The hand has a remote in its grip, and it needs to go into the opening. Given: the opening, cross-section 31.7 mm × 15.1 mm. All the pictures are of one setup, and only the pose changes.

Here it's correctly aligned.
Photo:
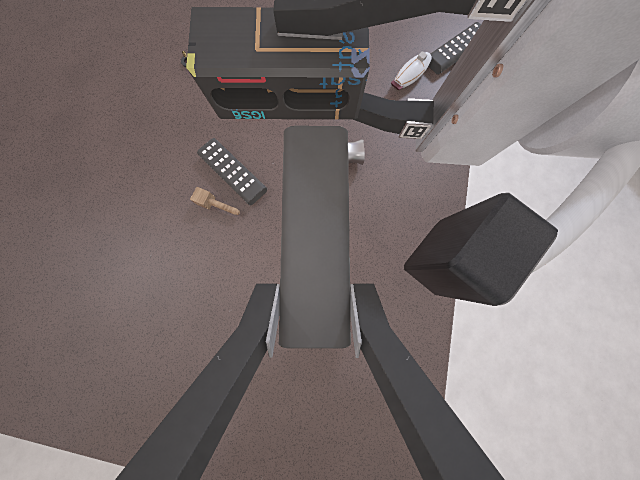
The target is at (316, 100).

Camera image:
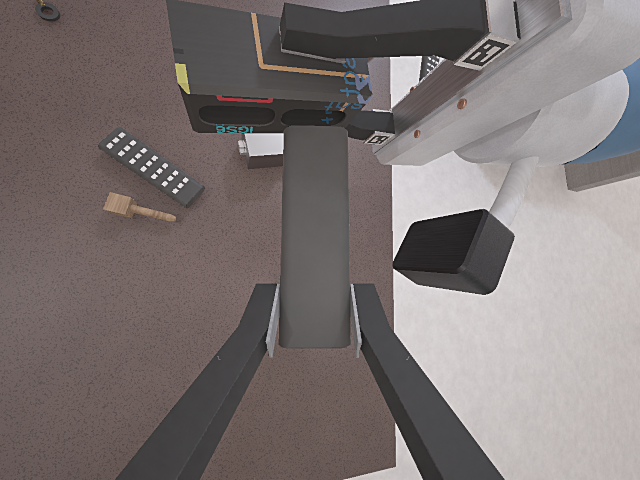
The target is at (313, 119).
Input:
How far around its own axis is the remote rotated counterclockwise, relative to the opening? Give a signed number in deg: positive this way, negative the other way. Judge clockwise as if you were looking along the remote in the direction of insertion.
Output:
+18
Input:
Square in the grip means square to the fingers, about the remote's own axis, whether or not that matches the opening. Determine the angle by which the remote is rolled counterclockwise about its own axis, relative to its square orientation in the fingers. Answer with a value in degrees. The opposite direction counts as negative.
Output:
-1
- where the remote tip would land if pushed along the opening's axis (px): (313, 119)
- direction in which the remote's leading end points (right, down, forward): [0.00, -0.99, 0.13]

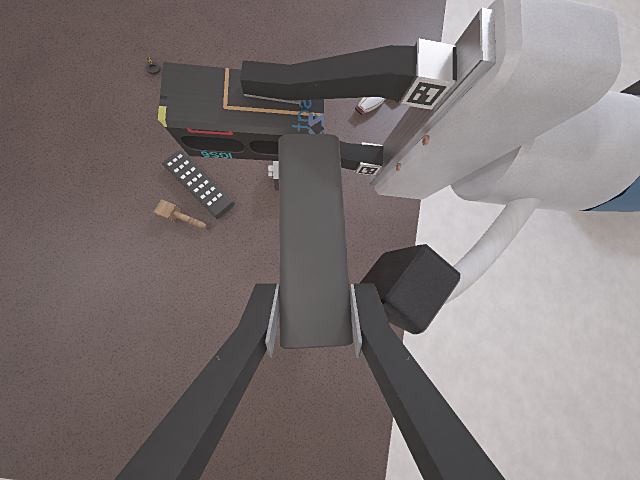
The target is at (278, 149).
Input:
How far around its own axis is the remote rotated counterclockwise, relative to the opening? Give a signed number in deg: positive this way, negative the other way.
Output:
+3
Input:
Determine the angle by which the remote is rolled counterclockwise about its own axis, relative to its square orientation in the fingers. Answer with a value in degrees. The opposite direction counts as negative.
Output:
-4
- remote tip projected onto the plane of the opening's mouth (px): (309, 138)
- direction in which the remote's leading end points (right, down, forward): [-0.04, -0.97, 0.23]

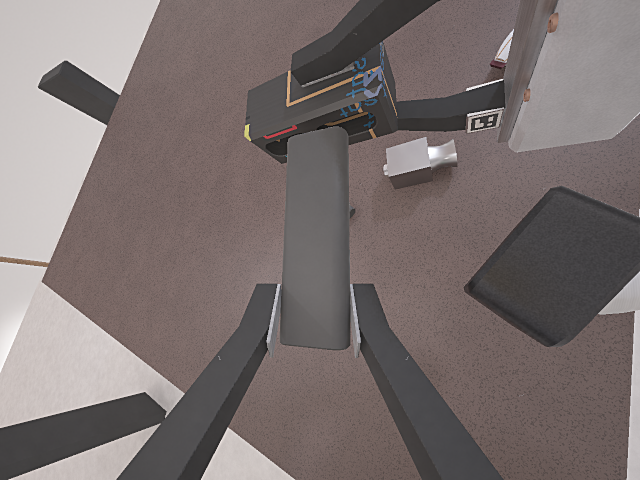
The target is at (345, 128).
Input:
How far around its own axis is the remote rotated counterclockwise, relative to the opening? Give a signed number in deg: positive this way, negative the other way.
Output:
-7
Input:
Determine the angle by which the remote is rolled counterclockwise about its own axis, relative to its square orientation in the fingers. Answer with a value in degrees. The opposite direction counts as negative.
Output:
+21
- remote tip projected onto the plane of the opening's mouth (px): (317, 123)
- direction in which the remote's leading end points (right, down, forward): [0.01, -0.98, 0.19]

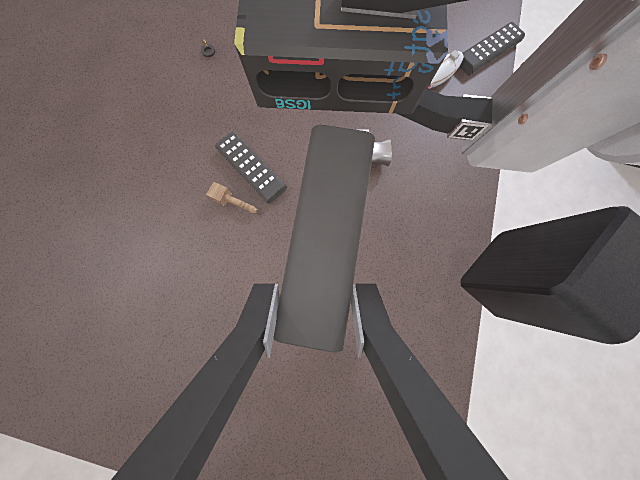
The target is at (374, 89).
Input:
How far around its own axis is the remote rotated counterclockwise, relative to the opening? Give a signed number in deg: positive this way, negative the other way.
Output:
+1
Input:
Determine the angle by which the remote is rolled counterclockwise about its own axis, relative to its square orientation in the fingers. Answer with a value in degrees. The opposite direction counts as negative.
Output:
+1
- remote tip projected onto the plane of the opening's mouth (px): (343, 110)
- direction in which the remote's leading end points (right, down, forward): [0.17, -0.98, 0.13]

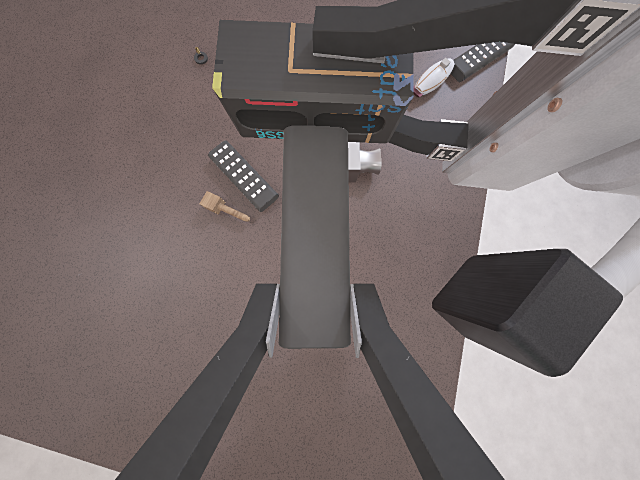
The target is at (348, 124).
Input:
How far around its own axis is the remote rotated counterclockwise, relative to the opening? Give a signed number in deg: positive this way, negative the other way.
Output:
-3
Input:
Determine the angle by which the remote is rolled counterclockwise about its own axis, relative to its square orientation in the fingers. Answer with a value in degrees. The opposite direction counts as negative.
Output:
-3
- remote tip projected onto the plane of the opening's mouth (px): (316, 131)
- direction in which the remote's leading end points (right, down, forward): [0.00, -0.99, 0.13]

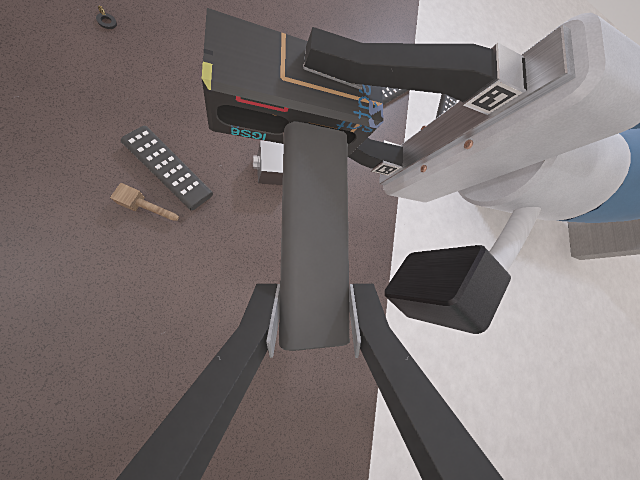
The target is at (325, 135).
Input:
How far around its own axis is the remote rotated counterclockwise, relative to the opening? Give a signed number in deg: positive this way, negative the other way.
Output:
0
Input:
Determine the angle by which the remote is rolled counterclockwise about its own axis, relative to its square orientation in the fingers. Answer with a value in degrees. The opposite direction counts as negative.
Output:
-20
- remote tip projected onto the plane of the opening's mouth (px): (316, 130)
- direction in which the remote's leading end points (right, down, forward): [0.00, -0.99, 0.13]

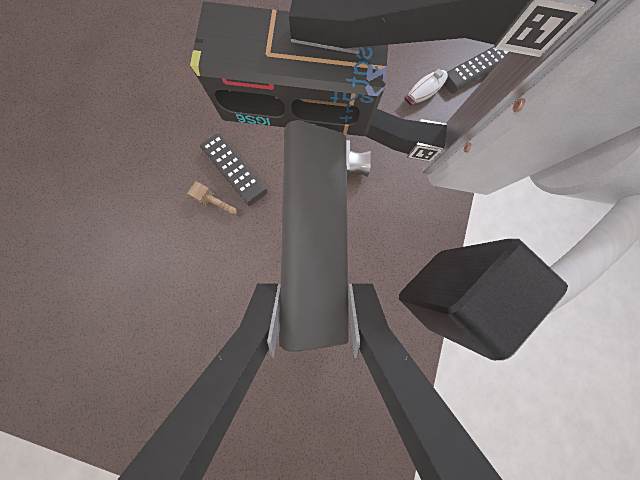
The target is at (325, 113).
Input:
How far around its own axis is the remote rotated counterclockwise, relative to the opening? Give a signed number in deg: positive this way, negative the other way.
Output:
-25
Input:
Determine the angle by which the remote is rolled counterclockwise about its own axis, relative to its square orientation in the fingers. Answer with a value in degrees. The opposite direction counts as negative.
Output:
-27
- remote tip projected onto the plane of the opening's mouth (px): (317, 119)
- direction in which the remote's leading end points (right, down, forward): [0.00, -0.99, 0.13]
